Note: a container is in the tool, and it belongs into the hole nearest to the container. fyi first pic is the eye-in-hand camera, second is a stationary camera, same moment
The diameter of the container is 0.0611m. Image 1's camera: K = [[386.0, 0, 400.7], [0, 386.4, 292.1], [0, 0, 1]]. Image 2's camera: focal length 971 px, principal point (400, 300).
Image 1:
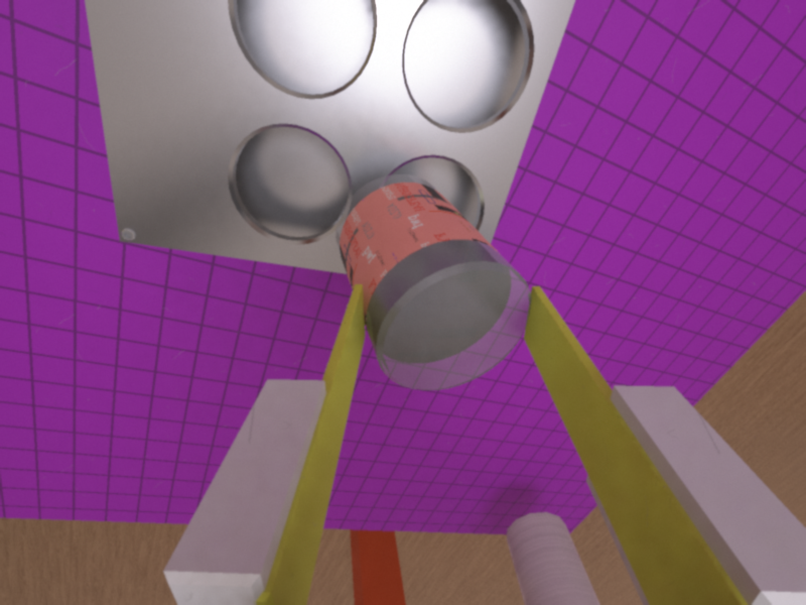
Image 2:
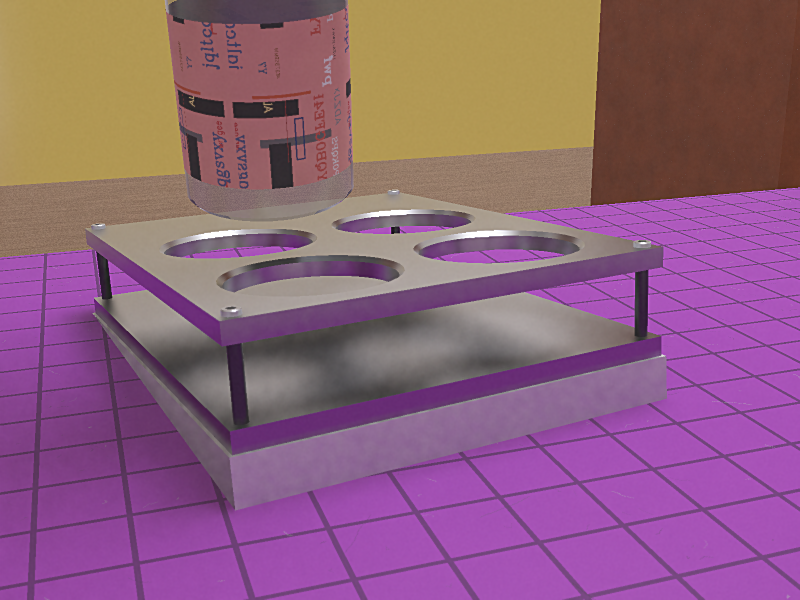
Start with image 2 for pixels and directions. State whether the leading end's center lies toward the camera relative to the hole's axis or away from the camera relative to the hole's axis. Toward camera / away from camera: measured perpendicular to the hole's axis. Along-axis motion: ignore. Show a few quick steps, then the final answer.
Image 2: leading end at (271, 191), hole at (311, 273)
Image 1: leading end at (392, 230), hole at (429, 213)
Let g be the gap along the axis, d the offset away from image 2's camera, and s the offset to the right in image 2
s ≈ -12.0 mm
In image 2 it looks 31.5 mm out along the axis: 0.98 g + 0.21 d = 31.5
In image 1 it looks -1.3 mm out along the axis: 0.36 g - 0.81 d - 0.46 s = -1.3
Solving: g = 27.7 mm, d = 20.7 mm
Answer: Away

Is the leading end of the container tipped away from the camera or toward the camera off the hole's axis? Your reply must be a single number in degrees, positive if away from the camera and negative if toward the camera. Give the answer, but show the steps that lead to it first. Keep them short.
If it were straight, the container would be seen about 83° from end-on
It's seen about 69° from end-on
Its tail end leans 83 - 69 = 14° toward the camera, so its leading end points away from the camera
Answer: 14

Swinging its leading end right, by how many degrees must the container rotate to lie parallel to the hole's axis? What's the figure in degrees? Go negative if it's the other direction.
1
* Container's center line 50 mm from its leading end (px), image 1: (426, 283)
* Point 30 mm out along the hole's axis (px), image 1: (438, 232)
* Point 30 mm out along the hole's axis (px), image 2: (305, 190)
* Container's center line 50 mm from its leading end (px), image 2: (261, 55)
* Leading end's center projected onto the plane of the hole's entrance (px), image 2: (277, 264)
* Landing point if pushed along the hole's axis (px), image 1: (389, 213)

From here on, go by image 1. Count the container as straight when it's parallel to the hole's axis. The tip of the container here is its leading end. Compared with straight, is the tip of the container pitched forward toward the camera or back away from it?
The tip is pitched forward toward the camera.

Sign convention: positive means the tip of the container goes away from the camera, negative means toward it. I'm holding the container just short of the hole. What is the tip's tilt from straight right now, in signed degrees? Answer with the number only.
-11
